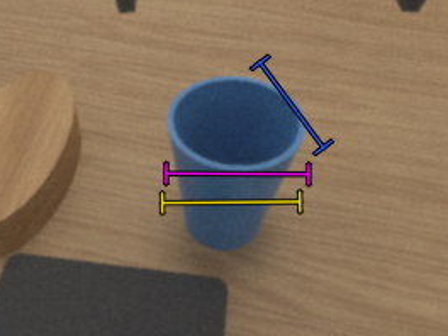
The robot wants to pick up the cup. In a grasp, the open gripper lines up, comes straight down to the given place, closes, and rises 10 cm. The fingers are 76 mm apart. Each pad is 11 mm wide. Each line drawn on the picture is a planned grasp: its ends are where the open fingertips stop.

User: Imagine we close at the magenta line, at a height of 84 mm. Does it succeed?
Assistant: No
